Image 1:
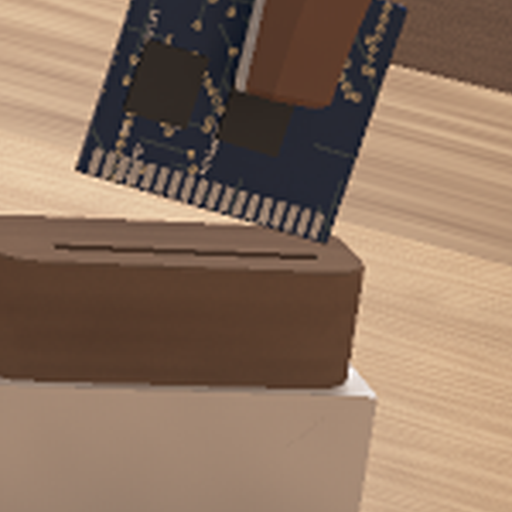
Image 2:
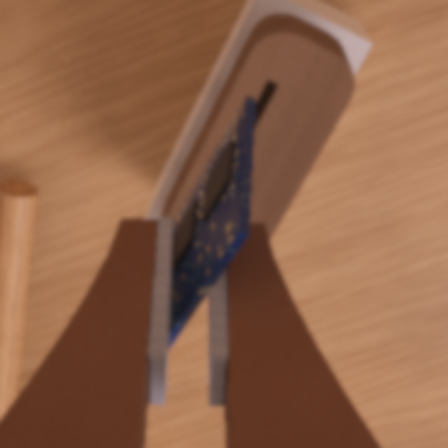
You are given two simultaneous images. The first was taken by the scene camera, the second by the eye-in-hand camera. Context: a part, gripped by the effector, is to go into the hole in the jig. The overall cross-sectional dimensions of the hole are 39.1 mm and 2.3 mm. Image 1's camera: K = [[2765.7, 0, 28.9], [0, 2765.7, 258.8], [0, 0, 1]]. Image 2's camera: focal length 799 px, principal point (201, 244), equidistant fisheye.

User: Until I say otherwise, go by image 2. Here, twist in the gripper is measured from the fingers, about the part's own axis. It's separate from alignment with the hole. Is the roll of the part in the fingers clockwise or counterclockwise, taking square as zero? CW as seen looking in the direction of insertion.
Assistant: Clockwise

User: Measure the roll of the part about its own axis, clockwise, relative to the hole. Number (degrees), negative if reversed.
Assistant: +1

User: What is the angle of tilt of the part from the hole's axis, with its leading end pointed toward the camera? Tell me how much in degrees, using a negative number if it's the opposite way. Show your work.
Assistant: If it were straight, the part would be seen about 23° from end-on
It's seen about 37° from end-on
Its back end leans 37 - 23 = 14° away from the camera, so its leading end points toward the camera
Final answer: +14

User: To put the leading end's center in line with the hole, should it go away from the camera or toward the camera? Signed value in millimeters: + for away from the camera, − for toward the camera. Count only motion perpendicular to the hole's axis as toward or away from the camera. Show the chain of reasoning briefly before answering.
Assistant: Image 2: leading end at (204, 176), hole at (227, 169)
Image 1: leading end at (202, 207), hole at (187, 252)
Let g be the gap along the axis, d the offset away from image 2's camera, and s the offset to the right in image 2
s ≈ -4.1 mm
In image 2 it looks 1.8 mm out along the axis: 0.37 g + 0.93 d + 0.03 s = 1.8
In image 1 it looks 6.5 mm out along the axis: 0.95 g + 0.17 d + 0.26 s = 6.5
Solving: g = 8.2 mm, d = -1.2 mm
Final answer: +1.2

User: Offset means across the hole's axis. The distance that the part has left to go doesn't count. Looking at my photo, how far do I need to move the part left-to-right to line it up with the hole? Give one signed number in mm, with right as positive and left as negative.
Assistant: +4.1 mm

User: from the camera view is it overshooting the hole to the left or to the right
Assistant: to the left
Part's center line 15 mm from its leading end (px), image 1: (236, 106)
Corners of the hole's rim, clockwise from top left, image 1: (52, 244), (314, 254), (319, 260), (55, 249)
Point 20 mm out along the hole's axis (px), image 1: (205, 118)
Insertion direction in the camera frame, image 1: [-0.11, 0.94, 0.32]
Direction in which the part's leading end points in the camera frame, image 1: [-0.31, 0.94, 0.16]
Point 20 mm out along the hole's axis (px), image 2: (221, 213)
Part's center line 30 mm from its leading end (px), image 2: (188, 293)
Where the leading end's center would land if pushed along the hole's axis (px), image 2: (207, 160)
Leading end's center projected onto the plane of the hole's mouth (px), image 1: (194, 262)

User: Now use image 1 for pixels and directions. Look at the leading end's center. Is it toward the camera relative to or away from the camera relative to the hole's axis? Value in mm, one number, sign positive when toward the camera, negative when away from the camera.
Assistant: +4.1

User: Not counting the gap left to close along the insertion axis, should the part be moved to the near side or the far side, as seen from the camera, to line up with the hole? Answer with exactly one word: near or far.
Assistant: far

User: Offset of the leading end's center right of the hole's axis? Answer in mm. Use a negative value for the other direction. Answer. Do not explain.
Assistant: +1.3

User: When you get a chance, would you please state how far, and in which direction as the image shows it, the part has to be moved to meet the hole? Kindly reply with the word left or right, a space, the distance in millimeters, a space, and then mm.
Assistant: left 1.3 mm
